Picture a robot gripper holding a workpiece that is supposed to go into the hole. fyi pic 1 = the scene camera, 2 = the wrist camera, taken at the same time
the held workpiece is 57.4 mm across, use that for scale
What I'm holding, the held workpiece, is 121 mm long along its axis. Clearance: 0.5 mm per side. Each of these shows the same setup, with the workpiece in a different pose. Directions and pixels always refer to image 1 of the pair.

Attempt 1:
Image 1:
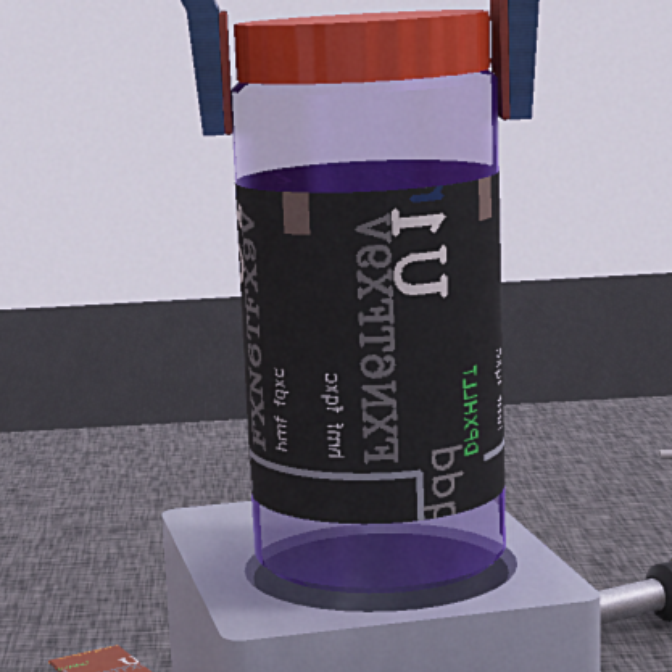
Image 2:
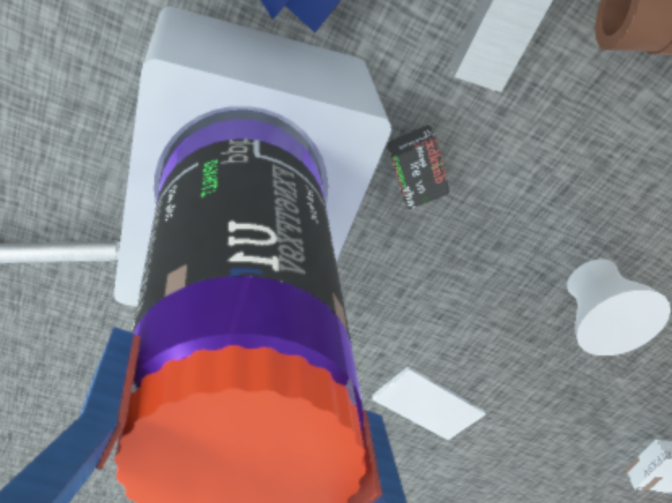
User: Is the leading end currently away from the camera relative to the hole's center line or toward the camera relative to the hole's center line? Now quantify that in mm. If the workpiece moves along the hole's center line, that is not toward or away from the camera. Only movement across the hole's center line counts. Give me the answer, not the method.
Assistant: 0.0 mm

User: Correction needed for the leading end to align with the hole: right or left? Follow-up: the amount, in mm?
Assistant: 0.0 mm

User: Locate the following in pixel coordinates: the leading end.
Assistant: (379, 553)

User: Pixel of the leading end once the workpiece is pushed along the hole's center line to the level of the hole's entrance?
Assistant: (380, 564)

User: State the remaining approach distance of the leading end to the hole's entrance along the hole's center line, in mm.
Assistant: 2.6 mm

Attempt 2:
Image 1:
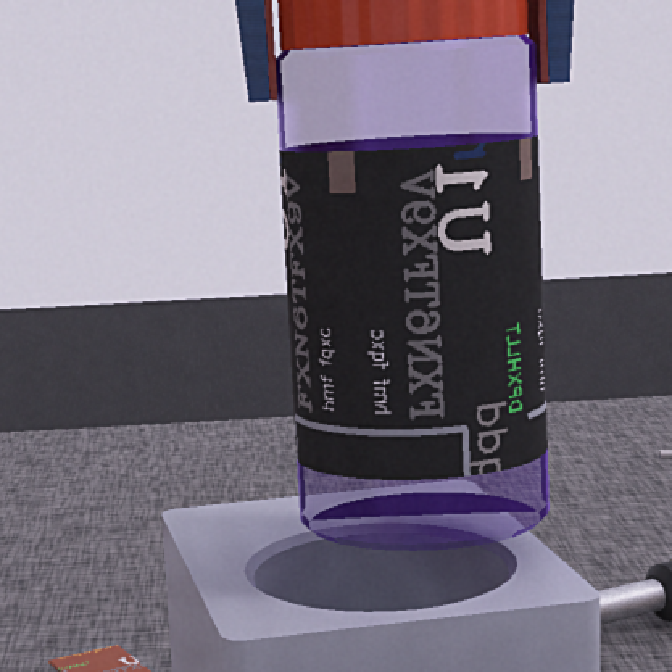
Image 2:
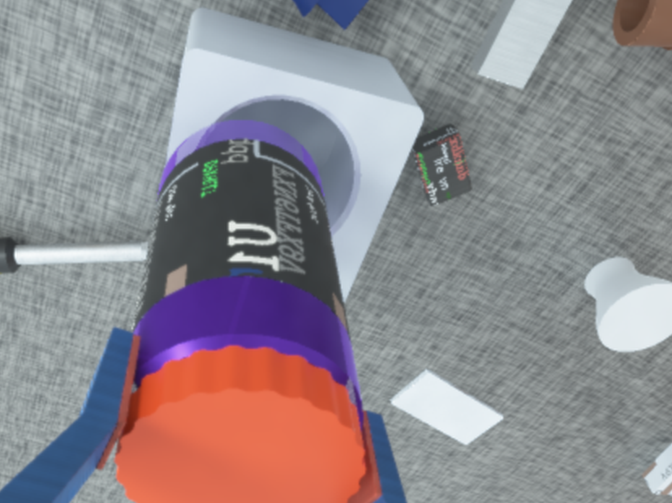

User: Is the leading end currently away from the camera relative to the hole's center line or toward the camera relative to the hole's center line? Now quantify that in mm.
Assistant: away, 6.9 mm

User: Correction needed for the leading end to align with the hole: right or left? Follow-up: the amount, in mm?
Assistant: left, 10.4 mm

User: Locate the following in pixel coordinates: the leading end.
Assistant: (423, 519)

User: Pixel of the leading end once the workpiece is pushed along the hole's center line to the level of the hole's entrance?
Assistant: (424, 553)

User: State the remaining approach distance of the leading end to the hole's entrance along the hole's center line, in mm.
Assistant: 8.3 mm

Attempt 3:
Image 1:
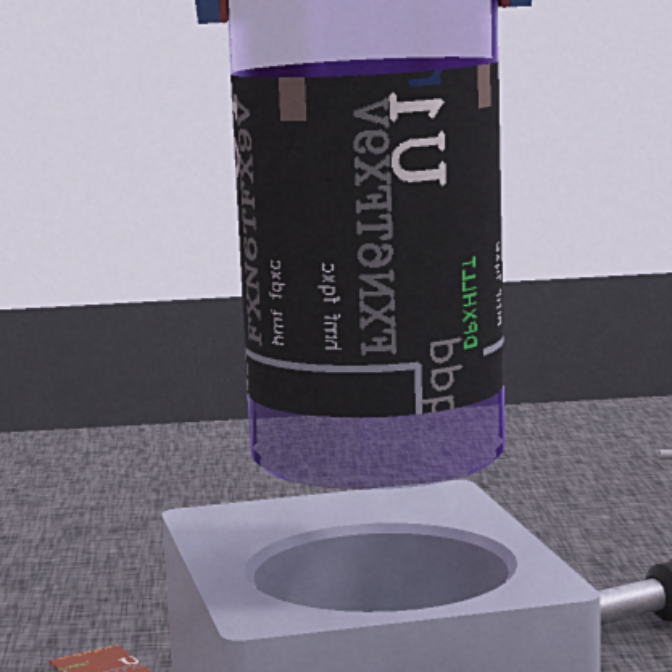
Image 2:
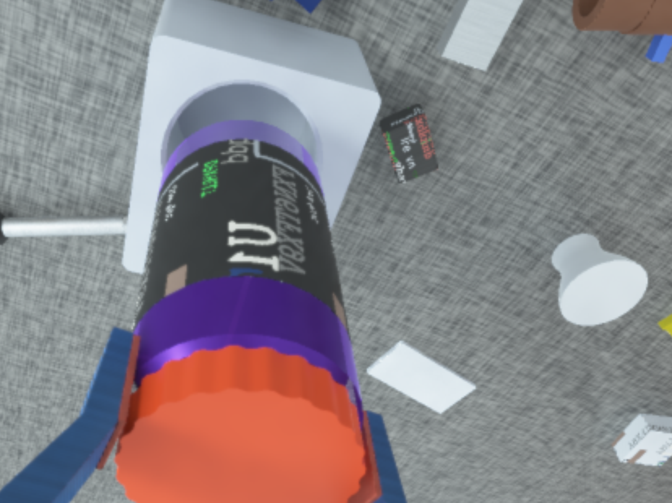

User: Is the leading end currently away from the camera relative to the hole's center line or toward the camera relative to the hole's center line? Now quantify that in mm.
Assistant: away, 0.1 mm

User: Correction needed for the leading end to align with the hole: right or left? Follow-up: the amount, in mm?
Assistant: left, 0.3 mm

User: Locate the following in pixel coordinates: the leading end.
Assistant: (377, 455)

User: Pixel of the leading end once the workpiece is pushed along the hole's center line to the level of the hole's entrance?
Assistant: (381, 564)

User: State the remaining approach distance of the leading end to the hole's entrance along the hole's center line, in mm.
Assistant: 25.9 mm

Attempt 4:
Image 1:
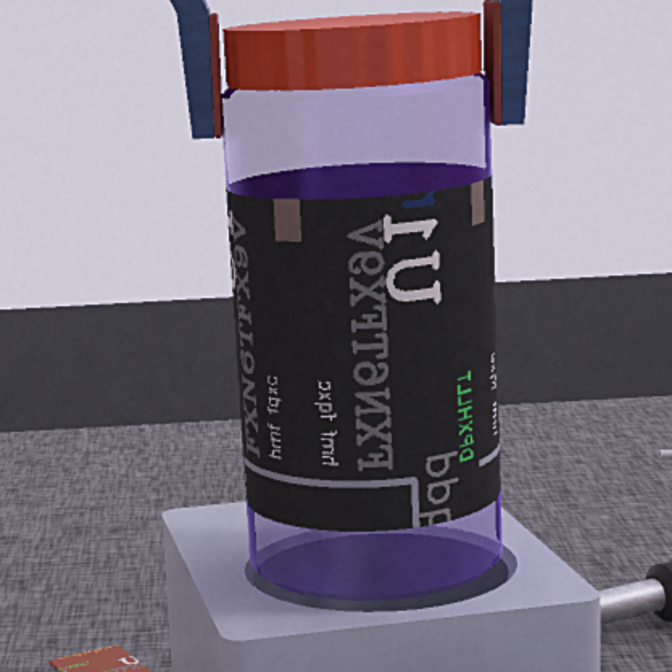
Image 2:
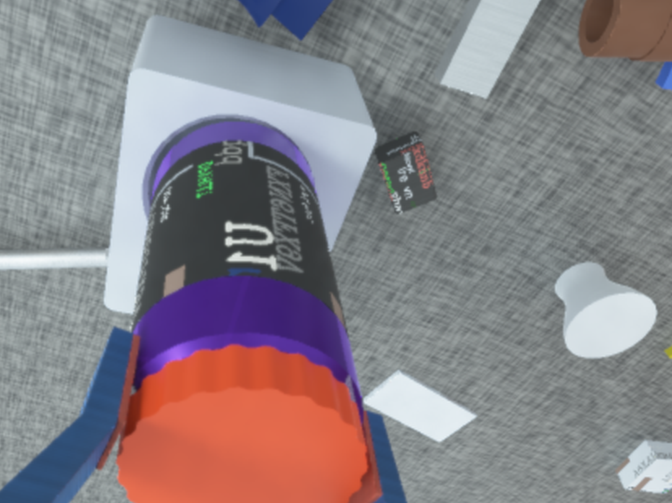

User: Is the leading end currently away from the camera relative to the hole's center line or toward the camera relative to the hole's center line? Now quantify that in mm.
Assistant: toward, 2.5 mm

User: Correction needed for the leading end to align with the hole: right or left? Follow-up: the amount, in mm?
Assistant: right, 1.0 mm

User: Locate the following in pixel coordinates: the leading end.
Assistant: (375, 559)

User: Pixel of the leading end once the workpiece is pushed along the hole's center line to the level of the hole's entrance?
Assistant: (376, 568)

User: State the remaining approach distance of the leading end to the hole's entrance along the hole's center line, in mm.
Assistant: 2.0 mm
